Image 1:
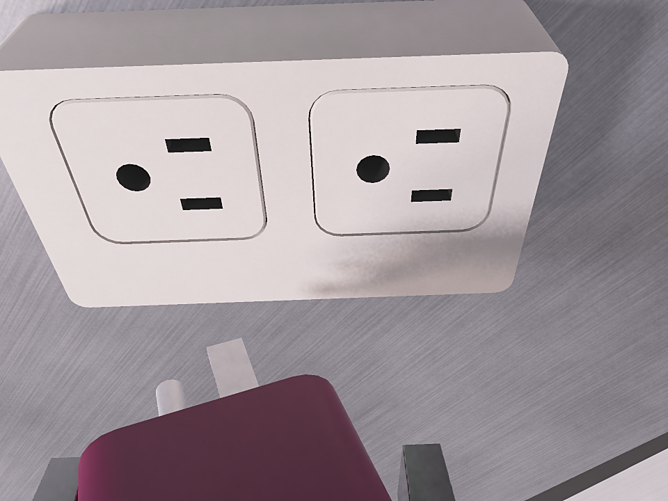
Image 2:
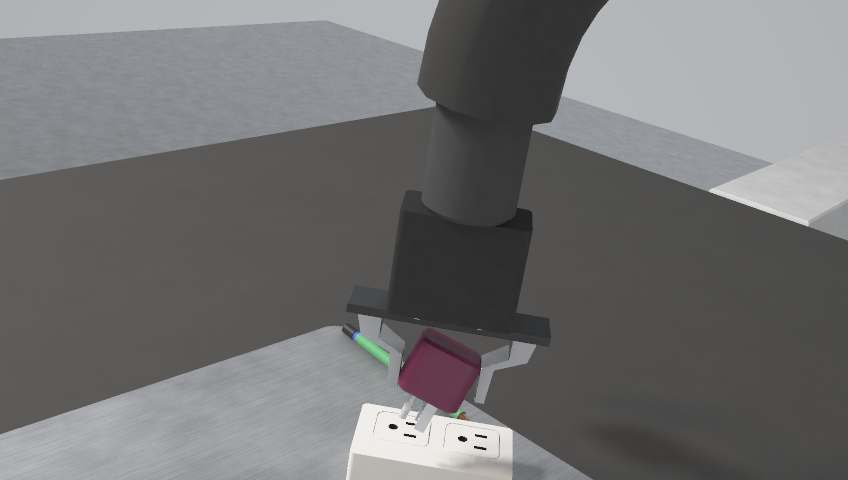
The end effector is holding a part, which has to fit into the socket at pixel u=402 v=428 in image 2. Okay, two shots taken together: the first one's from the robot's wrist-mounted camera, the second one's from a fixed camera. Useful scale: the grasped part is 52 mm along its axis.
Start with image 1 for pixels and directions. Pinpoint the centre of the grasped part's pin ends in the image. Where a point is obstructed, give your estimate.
[202, 378]
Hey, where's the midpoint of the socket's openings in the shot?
[166, 176]
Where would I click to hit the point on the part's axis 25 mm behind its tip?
[229, 489]
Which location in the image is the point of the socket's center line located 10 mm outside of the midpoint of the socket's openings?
[155, 212]
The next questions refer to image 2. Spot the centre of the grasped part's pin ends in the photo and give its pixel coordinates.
[410, 422]
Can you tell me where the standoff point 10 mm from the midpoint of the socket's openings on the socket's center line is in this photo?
[404, 414]
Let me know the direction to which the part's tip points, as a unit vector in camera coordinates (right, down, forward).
[-0.47, 0.87, 0.18]
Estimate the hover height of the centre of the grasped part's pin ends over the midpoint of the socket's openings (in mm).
23.5 mm
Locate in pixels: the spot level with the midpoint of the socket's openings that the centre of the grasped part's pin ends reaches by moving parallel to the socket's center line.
[405, 456]
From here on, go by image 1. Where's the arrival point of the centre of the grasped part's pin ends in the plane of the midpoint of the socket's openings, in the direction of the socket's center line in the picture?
[217, 285]
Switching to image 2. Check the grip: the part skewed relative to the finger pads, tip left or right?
Left
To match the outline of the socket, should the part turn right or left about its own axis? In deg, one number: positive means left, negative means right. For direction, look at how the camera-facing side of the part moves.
0
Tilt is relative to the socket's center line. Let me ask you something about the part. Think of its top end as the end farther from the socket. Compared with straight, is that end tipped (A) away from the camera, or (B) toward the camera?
A
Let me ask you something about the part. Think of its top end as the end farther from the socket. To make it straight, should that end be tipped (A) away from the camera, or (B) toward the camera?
B
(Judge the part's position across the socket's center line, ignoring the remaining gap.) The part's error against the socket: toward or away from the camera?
Toward
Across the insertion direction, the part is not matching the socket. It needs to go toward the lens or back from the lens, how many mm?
Back from the lens, 28.2 mm.
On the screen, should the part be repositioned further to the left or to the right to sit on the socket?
It should be repositioned further to the left.
